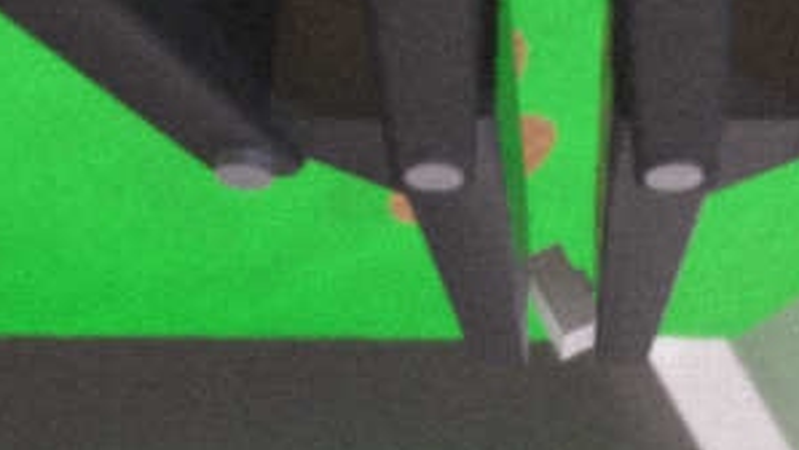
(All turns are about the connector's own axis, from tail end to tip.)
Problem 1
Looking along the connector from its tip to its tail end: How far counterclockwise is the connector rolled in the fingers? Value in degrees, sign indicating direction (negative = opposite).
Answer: -28

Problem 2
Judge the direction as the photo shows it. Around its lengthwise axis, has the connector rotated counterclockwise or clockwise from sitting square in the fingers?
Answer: Counterclockwise
